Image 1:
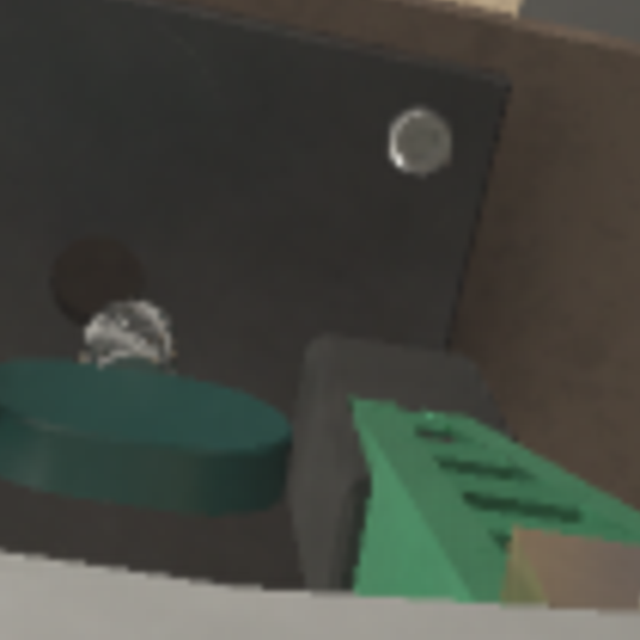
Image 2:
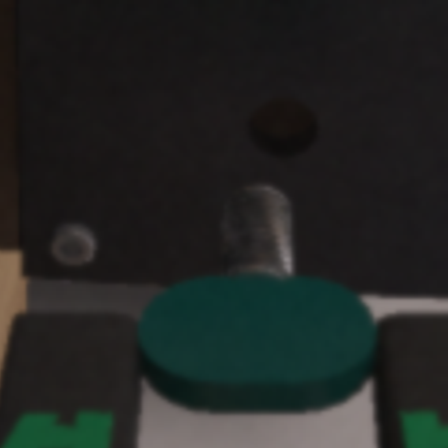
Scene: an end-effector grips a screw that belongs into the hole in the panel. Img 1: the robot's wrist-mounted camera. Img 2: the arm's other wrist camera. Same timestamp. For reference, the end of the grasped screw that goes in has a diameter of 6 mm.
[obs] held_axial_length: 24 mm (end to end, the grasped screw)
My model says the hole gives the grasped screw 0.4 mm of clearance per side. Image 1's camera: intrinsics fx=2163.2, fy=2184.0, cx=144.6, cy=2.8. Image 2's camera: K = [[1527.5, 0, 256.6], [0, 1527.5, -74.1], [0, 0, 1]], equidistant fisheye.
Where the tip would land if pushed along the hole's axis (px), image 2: (257, 127)
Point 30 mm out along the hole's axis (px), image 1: (86, 416)
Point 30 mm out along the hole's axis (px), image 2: (288, 331)
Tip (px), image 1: (130, 343)
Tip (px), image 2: (257, 211)

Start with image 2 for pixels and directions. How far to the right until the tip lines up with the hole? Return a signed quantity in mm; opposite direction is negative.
2.5

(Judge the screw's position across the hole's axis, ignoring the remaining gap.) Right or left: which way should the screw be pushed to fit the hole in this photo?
It should be pushed to the right.
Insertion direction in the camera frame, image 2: [0.00, -0.42, 0.91]
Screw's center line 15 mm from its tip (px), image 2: (257, 320)
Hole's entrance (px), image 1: (97, 282)

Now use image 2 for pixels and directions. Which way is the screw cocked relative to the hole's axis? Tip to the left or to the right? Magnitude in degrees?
0 deg

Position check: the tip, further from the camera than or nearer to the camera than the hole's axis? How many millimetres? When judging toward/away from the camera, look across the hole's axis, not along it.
0.1 mm nearer

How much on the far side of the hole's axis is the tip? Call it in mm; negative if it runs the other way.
-0.1
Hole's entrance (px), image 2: (283, 128)
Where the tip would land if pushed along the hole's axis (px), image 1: (131, 288)
